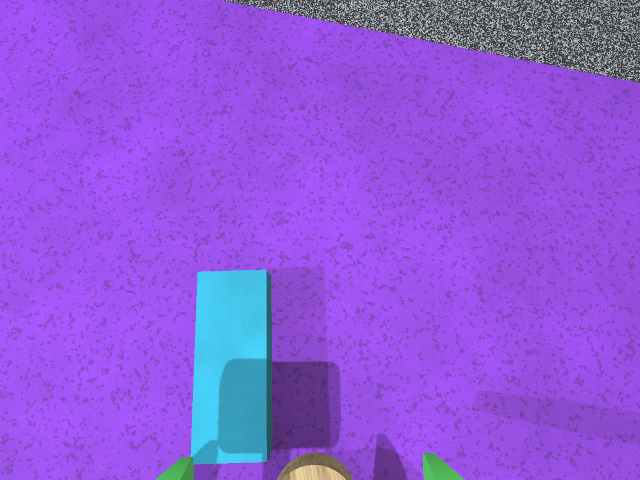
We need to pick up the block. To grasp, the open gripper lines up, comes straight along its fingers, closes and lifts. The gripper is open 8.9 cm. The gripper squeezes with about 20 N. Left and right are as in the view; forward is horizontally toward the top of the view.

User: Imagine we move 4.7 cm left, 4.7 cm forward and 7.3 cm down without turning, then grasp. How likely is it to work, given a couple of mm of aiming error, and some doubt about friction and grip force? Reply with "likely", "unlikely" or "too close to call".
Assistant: likely
